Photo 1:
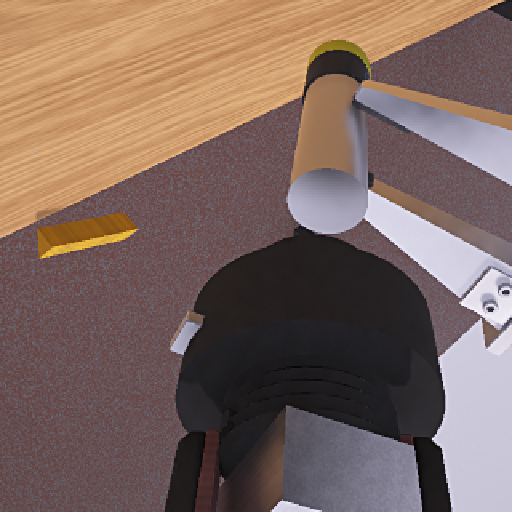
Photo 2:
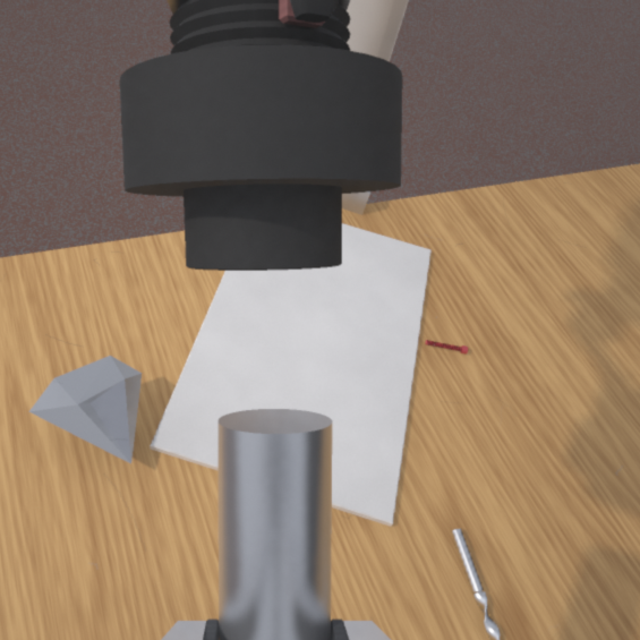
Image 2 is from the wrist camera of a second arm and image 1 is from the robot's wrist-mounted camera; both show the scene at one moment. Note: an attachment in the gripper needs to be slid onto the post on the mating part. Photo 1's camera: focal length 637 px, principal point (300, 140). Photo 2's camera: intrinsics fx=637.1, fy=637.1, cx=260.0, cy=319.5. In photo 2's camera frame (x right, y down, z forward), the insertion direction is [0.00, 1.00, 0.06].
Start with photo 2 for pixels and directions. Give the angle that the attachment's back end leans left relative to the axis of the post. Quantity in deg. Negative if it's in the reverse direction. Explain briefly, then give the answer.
Leading end at (263, 265)
30 mm back along its center line: (260, 79)
If it were straight, that would be at (263, 83)
The difference has a component of 3.0 px left
At about 6.12 px/mm, that's 3.0 / 6.12 = 0.5 mm
Its back end leans asin(0.5 / 30) = 1° that way, so its leading end points right
Answer: 1

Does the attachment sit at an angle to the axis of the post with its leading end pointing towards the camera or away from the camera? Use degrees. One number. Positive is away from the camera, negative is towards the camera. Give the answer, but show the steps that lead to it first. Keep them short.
If it were straight, the attachment would be seen about 91° from end-on
It's seen about 87° from end-on
Its back end leans 91 - 87 = 4° towards the camera, so its leading end points away from the camera
Answer: 4
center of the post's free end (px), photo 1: (327, 202)
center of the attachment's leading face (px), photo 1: (311, 281)
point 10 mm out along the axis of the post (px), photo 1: (325, 228)
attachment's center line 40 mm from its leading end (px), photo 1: (308, 474)
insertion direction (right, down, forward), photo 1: [0.09, -0.51, 0.86]
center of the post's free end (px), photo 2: (274, 420)
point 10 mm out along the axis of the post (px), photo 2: (275, 361)
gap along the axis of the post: 26.0 mm
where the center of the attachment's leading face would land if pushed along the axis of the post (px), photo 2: (263, 418)
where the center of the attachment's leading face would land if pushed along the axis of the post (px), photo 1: (319, 205)

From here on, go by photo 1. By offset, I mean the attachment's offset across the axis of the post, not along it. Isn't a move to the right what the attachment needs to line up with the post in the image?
Yes

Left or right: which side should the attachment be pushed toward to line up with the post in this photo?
right

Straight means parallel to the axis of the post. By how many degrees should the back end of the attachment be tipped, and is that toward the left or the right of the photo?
4°, toward the left.

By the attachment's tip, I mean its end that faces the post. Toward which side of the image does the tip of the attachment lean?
Left
